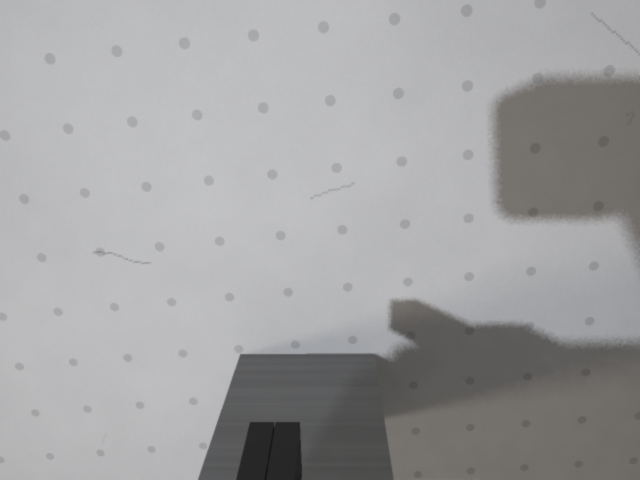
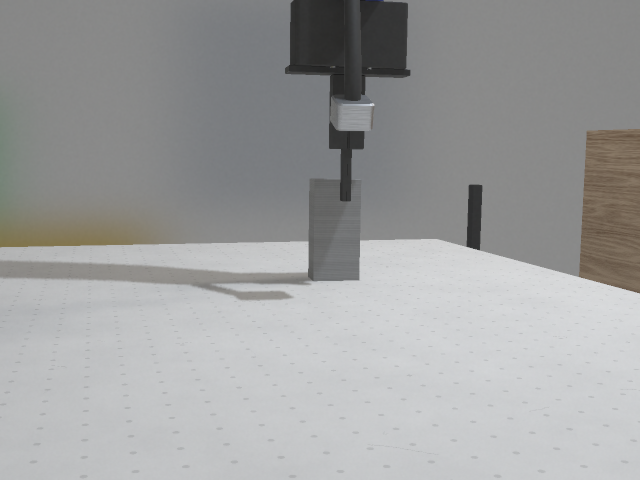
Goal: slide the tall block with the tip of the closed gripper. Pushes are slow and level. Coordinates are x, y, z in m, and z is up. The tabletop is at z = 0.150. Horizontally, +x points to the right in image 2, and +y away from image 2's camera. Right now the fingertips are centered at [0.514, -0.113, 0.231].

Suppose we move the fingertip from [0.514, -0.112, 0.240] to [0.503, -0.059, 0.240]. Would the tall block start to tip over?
Yes.
